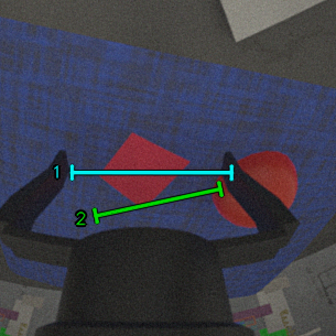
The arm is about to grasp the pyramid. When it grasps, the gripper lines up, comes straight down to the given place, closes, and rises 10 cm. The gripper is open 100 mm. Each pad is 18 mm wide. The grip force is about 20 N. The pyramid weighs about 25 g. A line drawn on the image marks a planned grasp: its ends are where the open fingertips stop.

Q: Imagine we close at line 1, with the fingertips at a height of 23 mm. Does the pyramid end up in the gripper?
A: No
